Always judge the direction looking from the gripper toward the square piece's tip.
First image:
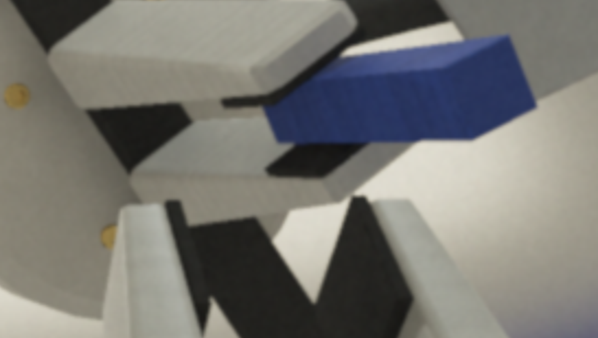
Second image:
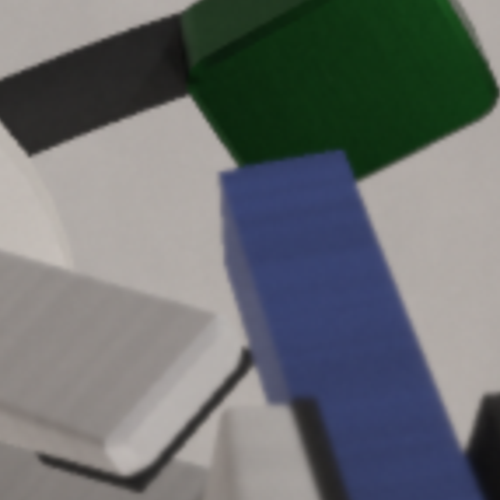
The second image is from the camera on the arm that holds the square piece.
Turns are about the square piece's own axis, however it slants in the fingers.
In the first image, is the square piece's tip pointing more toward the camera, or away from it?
Toward
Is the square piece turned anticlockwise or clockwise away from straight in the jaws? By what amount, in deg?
Anticlockwise, 10.8°
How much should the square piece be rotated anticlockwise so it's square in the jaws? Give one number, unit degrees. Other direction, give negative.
-10.8
